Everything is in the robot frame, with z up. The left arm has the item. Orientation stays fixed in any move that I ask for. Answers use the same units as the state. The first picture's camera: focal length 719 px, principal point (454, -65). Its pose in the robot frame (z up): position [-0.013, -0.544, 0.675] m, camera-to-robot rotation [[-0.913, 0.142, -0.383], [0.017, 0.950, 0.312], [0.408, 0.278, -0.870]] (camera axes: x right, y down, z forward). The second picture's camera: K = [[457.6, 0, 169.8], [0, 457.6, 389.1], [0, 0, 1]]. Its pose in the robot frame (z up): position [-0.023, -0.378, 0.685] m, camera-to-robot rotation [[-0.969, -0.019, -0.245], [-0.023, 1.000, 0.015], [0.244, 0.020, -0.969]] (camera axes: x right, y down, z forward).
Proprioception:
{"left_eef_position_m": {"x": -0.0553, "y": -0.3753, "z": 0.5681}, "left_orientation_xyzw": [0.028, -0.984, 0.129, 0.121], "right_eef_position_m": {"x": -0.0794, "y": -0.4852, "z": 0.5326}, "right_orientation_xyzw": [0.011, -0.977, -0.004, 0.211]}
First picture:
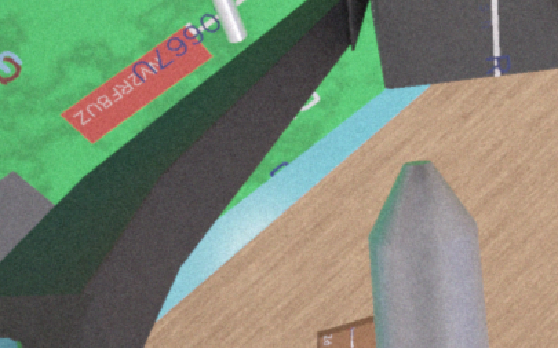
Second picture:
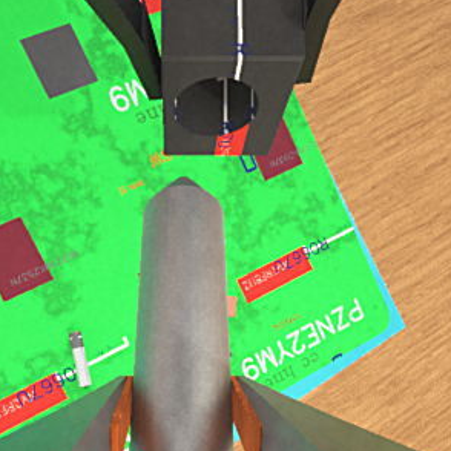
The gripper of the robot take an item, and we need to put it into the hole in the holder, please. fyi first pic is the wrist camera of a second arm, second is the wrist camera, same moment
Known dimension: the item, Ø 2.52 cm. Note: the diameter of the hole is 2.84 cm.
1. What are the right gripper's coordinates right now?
{"x": -0.0794, "y": -0.4852, "z": 0.5326}

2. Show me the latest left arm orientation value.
[0.028, -0.984, 0.129, 0.121]
